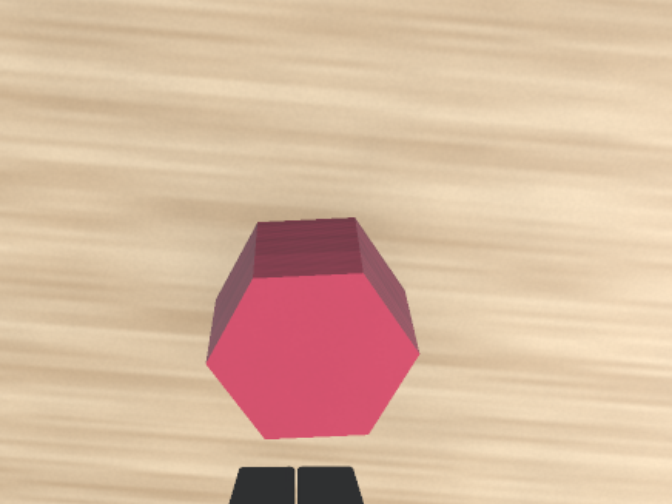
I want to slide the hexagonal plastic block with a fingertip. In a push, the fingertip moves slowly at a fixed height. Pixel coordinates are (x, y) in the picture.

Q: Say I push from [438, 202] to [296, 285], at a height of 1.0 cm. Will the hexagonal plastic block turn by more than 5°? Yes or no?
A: Yes
